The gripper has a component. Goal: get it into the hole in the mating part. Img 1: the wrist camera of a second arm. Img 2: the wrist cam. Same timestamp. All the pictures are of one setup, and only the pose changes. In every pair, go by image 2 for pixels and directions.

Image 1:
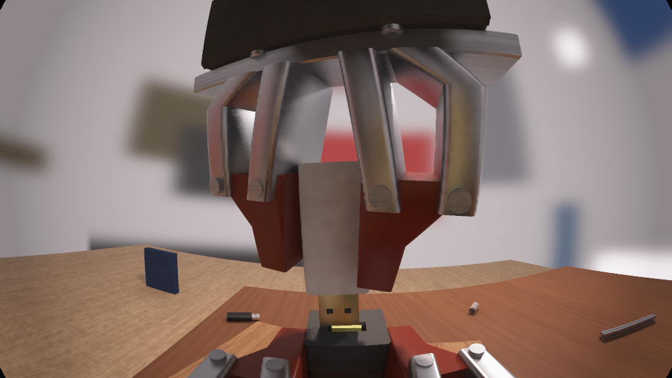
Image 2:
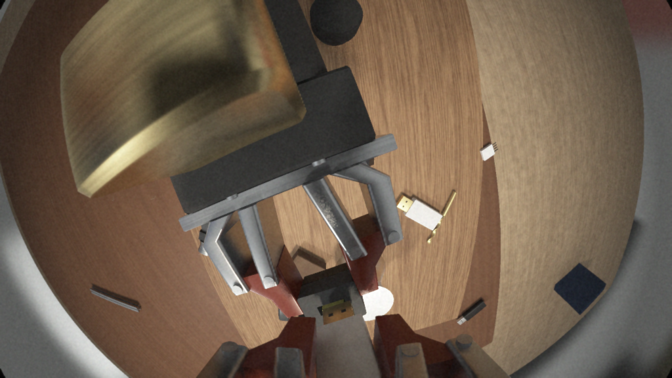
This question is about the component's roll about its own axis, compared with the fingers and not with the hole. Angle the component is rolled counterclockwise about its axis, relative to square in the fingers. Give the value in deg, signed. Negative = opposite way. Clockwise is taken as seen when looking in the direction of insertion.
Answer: 19.6
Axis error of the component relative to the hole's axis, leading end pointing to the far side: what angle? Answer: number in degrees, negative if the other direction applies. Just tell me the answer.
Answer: -5.2
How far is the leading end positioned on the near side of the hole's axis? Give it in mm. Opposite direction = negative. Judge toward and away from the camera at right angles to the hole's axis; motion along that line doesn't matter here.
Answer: 0.7
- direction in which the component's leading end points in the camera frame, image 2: [-0.09, -0.14, 0.99]
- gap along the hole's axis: 2.0 mm

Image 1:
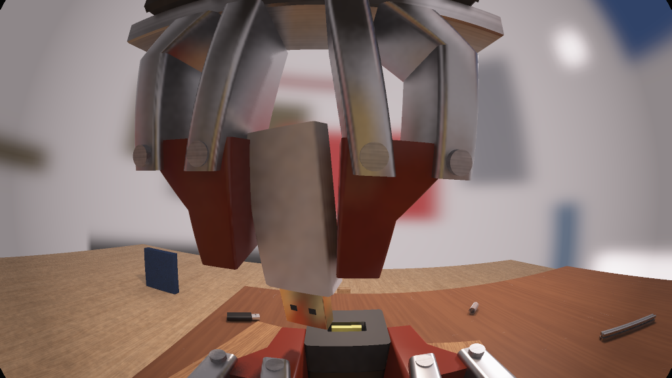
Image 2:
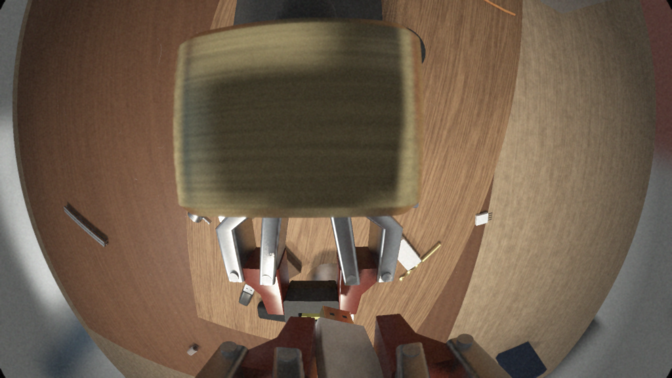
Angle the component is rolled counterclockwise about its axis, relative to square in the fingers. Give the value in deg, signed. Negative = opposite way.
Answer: -20.2
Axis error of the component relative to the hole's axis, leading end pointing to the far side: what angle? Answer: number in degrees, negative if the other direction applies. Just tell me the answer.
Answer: 0.4
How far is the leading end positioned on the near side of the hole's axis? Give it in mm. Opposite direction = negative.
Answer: 9.1
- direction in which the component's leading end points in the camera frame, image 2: [-0.13, -0.04, 0.99]
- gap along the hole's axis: 9.8 mm

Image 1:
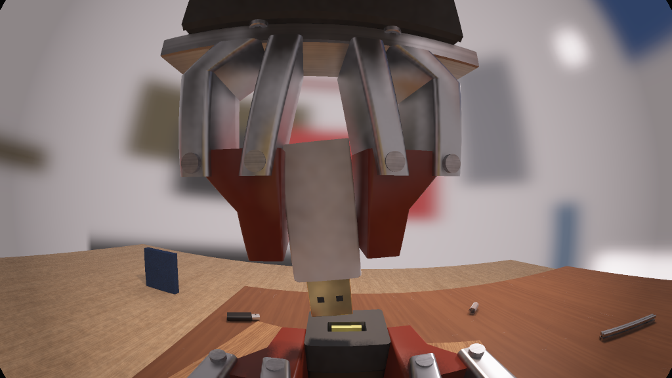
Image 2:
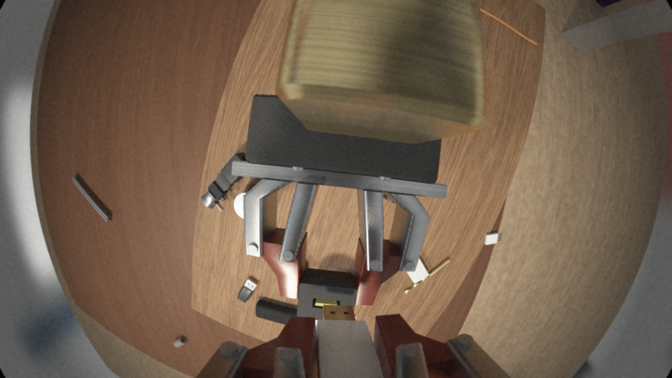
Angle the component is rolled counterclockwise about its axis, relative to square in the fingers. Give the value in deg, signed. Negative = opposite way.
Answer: -6.9
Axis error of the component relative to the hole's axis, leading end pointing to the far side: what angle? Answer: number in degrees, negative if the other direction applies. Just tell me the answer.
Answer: -9.3
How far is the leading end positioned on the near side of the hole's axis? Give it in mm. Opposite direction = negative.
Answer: 1.4
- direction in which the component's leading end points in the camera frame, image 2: [-0.10, -0.13, 0.99]
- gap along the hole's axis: 7.6 mm

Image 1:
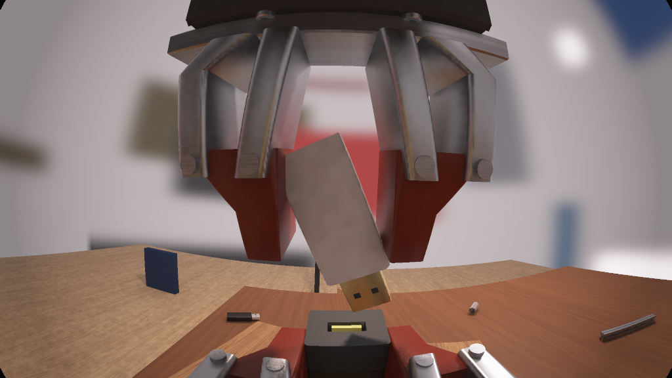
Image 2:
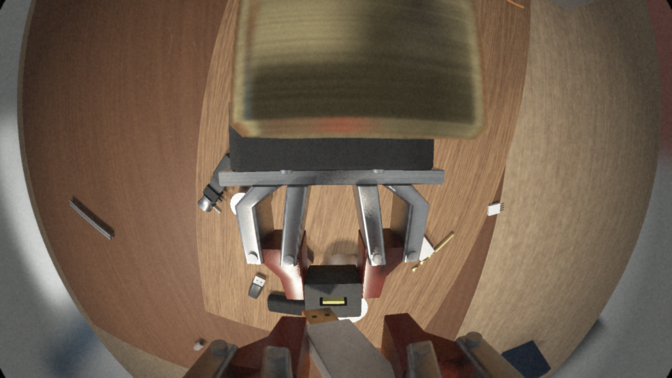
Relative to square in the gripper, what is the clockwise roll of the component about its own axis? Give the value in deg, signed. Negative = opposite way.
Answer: 5.6
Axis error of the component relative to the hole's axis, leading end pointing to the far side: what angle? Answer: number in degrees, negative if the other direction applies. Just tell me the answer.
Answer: -0.1
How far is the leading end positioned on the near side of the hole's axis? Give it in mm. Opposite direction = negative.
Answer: -0.5
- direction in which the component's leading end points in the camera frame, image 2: [-0.40, -0.07, 0.92]
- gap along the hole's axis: 9.4 mm

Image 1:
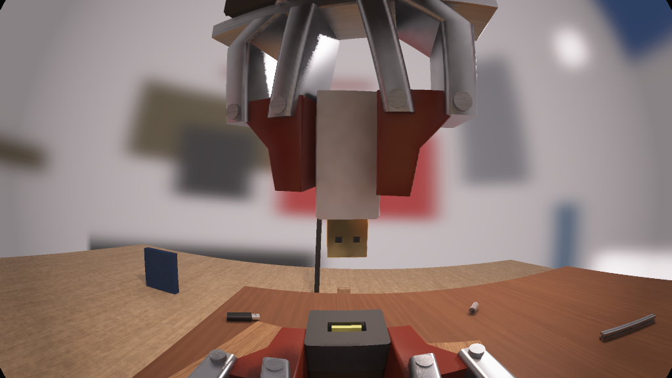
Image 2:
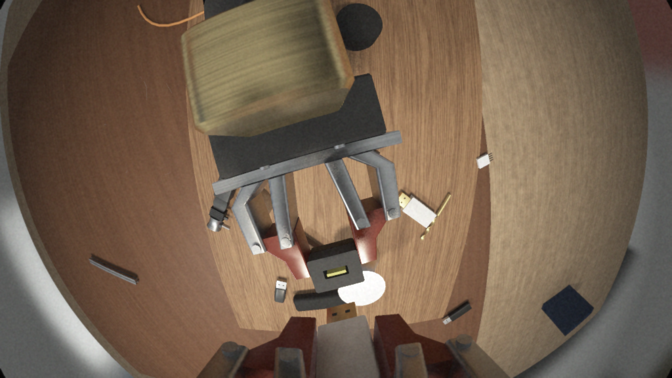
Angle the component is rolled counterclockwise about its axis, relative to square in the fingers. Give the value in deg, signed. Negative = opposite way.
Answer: 16.4
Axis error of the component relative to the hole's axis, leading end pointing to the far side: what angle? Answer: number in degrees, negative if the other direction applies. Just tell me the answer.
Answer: -4.8
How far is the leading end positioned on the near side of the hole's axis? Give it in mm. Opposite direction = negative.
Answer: -7.4
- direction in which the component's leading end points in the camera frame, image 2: [-0.03, -0.13, 0.99]
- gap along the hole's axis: 22.4 mm
